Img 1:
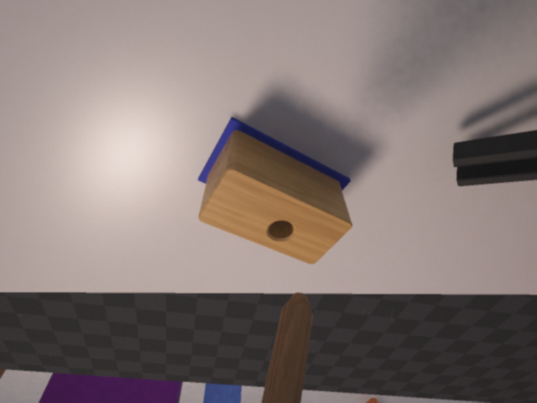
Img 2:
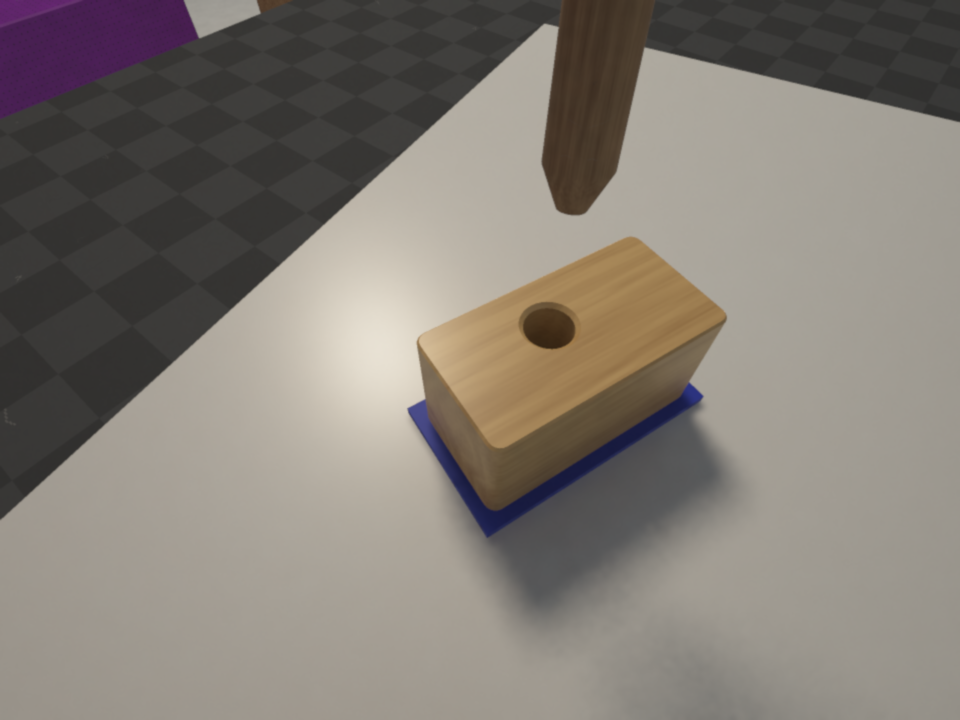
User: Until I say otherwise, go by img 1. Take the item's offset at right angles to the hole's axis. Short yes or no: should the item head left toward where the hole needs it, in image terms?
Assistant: Yes

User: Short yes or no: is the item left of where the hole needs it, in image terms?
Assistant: No

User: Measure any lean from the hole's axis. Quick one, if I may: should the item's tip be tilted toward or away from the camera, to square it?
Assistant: Away

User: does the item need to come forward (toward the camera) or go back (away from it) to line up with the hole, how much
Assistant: back, 1.2 mm

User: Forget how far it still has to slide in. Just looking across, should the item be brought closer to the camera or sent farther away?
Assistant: farther away

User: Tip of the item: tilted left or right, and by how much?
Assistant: Right by 14°

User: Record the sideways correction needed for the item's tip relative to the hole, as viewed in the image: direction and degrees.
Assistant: Left, 14°
